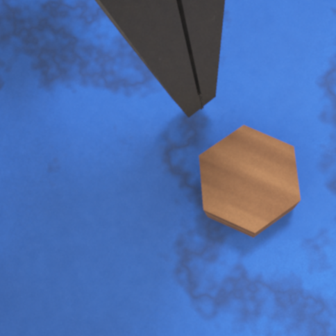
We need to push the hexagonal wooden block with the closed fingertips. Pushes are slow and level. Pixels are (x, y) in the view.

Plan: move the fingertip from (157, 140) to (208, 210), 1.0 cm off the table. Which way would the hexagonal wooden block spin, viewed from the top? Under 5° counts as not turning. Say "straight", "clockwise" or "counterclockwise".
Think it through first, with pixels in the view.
In the view, it goes mostly down.
The center of mass is at (248, 183).
The push's line passes left of the center of mass.
Pushing down, left of the center of mass, turns it counterclockwise.
Answer: counterclockwise
